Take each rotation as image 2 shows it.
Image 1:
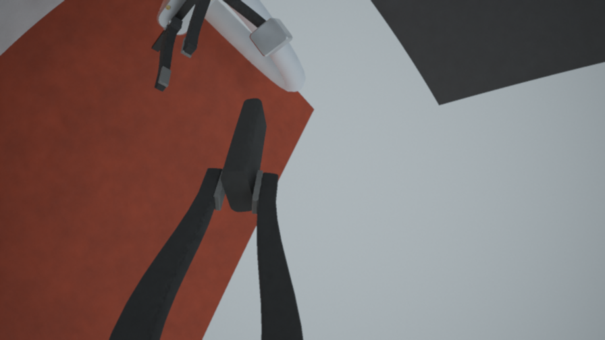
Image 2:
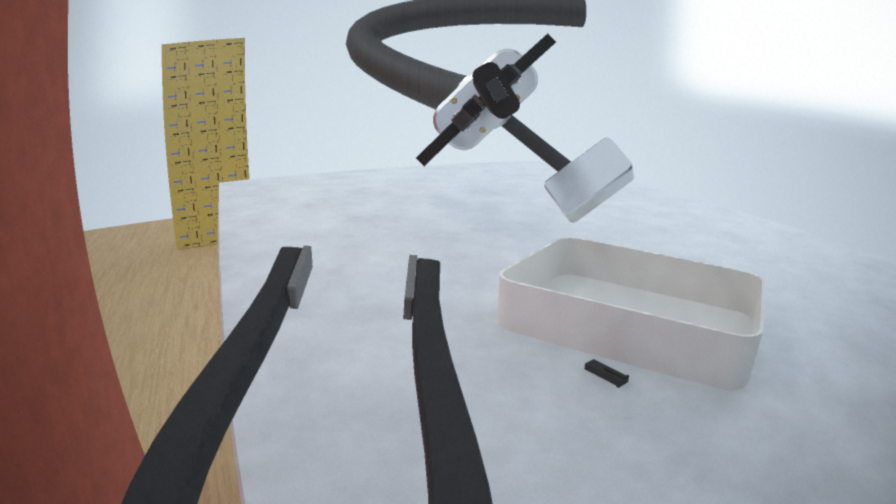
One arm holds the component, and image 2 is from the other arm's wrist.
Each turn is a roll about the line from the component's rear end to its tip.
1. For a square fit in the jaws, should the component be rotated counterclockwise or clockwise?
Counterclockwise
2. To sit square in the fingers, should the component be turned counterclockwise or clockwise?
Counterclockwise
